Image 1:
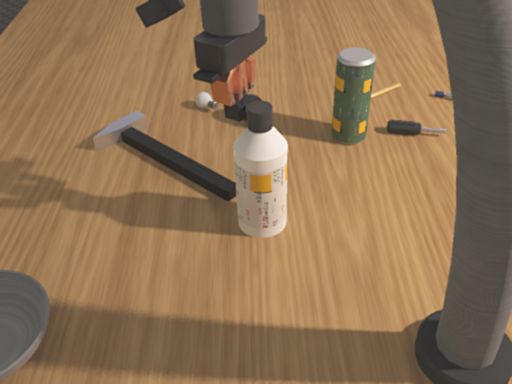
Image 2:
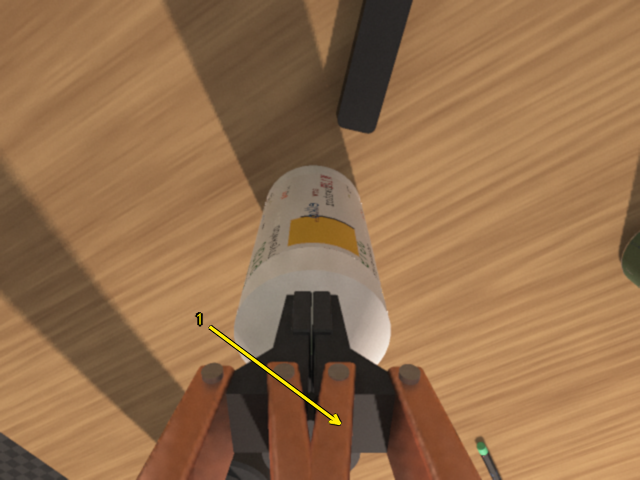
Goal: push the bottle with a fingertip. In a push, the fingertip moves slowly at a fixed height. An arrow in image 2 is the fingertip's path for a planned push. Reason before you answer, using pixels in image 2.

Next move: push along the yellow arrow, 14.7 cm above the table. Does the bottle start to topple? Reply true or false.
Center of mass: [313, 270]
Path: [210, 327] to [339, 423]
The push is 14.7 cm up, and the edge of the base is 3.0 cm past the center of mass.
Tipping takes table friction over about 0.2, and most tables have more.
Answer: true
